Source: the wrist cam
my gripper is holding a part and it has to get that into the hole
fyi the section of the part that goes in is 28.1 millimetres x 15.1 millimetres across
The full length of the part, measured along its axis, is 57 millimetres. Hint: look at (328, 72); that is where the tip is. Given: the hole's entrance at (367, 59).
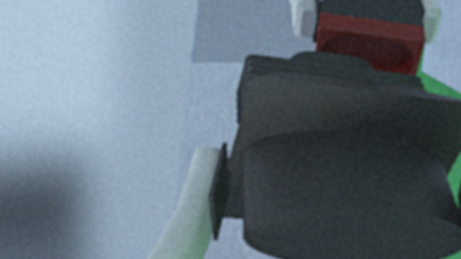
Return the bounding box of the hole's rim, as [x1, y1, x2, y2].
[320, 35, 414, 81]

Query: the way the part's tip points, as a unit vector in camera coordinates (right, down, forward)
[-0.16, -0.57, 0.80]

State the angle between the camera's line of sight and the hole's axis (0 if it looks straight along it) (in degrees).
38

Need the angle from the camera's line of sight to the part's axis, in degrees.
41

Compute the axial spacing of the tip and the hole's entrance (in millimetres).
8.7

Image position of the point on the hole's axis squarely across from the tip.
(367, 77)

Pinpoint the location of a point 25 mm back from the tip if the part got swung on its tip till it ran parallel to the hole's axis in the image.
(322, 133)

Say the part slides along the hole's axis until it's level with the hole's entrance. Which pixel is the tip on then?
(329, 54)

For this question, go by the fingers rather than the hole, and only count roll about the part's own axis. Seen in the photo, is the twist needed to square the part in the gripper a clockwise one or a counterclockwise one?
It's a counterclockwise twist.

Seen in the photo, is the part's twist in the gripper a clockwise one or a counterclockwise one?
It's a clockwise twist.

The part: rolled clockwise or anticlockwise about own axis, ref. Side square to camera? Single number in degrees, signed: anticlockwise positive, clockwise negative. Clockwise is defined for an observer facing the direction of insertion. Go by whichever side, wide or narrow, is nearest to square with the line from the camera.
-25

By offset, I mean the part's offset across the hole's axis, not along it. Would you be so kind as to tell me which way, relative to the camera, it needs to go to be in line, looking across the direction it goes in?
Away from the camera

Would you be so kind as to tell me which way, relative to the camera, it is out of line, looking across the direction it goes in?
Toward the camera

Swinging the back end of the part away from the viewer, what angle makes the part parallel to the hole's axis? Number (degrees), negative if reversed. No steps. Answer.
-1

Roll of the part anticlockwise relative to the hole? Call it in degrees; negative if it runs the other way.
-9

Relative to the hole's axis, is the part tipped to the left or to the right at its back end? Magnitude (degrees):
11° right

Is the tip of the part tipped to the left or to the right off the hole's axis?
Left
